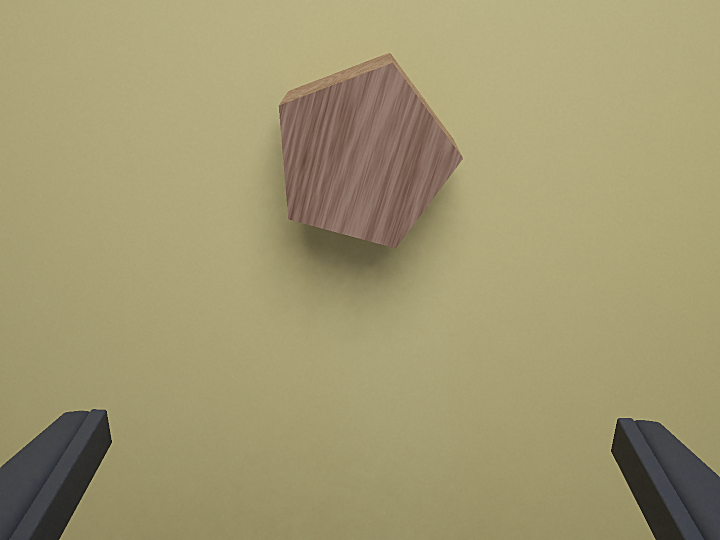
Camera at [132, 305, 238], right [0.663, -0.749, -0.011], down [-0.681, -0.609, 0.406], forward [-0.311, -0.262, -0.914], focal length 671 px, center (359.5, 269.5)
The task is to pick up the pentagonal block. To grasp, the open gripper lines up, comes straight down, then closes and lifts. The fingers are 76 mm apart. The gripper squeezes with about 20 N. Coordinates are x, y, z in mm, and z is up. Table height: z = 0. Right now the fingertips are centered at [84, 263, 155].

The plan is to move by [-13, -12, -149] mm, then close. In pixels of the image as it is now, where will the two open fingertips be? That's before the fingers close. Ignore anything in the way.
[261, 212] and [469, 215]

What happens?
It slips out as the fingers close.

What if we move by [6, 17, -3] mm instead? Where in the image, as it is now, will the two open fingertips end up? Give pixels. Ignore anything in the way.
[40, 322] and [564, 331]

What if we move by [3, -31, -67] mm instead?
[312, 321] and [613, 326]

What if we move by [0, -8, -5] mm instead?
[165, 432] and [635, 440]

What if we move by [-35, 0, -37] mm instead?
[84, 415] and [432, 421]

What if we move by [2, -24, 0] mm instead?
[241, 499] and [717, 508]
